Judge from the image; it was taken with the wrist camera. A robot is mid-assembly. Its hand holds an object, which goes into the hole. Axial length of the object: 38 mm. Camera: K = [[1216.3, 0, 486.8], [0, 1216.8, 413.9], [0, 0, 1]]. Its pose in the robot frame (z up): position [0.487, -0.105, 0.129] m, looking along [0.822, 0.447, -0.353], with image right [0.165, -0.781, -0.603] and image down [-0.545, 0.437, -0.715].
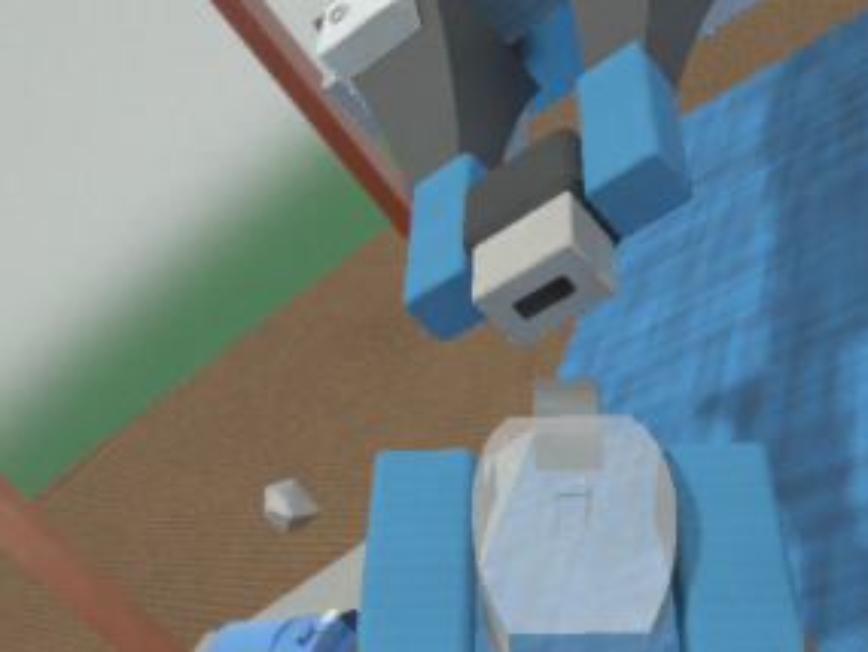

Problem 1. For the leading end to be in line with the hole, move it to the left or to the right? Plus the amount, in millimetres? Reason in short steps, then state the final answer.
Leading end at (566, 385), hole at (544, 297)
Gap along the axis ≈ 11.9 mm
Pushed straight in, it lands at (563, 319)
Its miss has a component of 18.3 px to the right
Scale that way ≈ 8.2 px/mm
Offset = 18.3 / 8.2 = 2.2 mm
=> left, 2.2 mm
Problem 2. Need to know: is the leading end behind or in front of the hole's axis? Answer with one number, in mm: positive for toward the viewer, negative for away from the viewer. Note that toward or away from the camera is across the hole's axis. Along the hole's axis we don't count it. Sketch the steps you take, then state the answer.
Leading end at (566, 385), hole at (544, 297)
Gap along the axis ≈ 11.9 mm
Pushed straight in, it lands at (563, 319)
Its miss has a component of 22.4 px away from the viewer
Scale that way ≈ 6.33 px/mm
Offset = 22.4 / 6.33 = 3.5 mm
=> -3.5
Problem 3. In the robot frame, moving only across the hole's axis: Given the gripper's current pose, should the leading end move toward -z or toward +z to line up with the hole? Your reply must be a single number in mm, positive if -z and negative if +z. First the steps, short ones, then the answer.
Move to the right ≈ -2.2 mm, along [0.14, -0.82, -0.55]
Move away from the viewer ≈ -3.5 mm, along [0.20, 0.57, -0.80]
z: -2.2 × -0.55 + -3.5 × -0.8 = 4.0 mm
=> -4.0
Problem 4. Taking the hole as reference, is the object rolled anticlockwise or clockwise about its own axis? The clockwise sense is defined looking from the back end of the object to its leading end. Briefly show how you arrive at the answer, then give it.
Across its leading end, its midline runs from (533, 386) to (598, 384)
Matched to the hole, that would run from (539, 399) to (593, 371)
So it's rolled about 35° clockwise
=> clockwise
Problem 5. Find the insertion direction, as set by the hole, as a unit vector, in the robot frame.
[0.97, 0.00, 0.24]
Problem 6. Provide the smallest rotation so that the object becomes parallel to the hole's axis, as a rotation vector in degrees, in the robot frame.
[0, 0, 0]
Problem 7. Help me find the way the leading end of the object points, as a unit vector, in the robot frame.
[0.97, 0.00, 0.24]
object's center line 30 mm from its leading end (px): (575, 594)
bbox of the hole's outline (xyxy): [510, 274, 577, 320]
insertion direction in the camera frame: [0.02, -0.70, 0.71]
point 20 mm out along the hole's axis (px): (547, 413)
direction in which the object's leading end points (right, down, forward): [0.02, -0.70, 0.71]
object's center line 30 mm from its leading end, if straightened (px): (575, 594)
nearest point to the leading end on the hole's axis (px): (546, 363)
